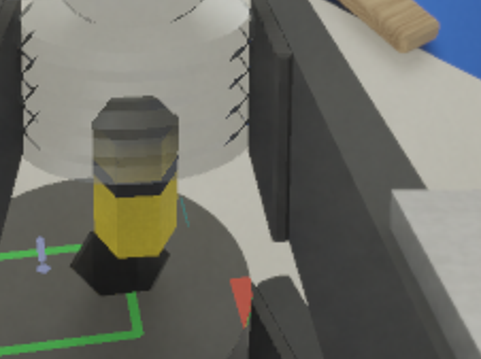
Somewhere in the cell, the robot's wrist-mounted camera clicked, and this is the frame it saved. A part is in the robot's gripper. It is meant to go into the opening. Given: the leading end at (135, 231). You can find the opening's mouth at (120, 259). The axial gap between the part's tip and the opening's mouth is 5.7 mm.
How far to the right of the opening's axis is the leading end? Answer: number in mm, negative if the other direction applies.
2.3
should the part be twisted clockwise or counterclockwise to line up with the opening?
counterclockwise
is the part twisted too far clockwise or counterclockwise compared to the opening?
clockwise
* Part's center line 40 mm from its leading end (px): (135, 3)
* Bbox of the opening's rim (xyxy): [75, 229, 164, 293]
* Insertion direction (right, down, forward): [-0.01, 0.88, 0.47]
